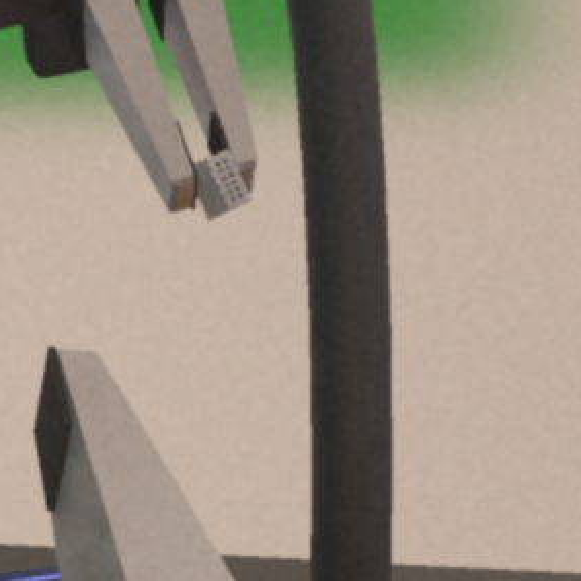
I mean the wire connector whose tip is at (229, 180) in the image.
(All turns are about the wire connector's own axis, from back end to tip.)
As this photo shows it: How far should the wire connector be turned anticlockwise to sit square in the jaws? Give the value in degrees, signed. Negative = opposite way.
-11
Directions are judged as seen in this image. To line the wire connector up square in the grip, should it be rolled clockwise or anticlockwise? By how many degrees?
clockwise, 11 degrees
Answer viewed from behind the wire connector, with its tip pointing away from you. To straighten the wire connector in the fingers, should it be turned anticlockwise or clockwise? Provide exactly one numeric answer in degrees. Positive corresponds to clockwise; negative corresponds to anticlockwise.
-11
